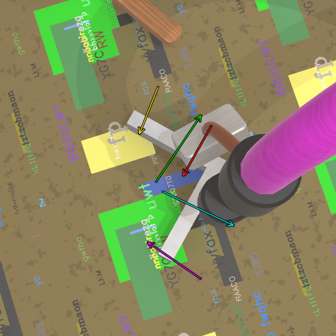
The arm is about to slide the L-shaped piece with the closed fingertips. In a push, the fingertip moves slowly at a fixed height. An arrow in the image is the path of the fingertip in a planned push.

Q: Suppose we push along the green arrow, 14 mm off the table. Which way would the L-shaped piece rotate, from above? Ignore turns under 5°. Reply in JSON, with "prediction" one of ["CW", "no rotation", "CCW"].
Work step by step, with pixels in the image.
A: The push goes from [156, 181] to [200, 115].
In the image, it goes mostly up.
The center of mass is at [182, 178].
The push's line passes left of the center of mass.
Pushing up, left of the center of mass, turns it clockwise.
Answer: {"prediction": "CW"}
